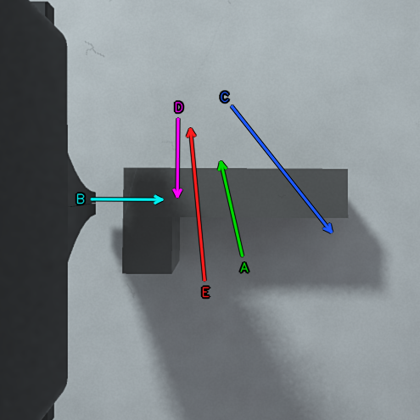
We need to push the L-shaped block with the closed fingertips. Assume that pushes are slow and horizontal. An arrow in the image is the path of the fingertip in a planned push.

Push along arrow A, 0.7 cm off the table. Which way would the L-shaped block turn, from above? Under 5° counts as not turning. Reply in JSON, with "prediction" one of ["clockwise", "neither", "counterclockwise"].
{"prediction": "counterclockwise"}
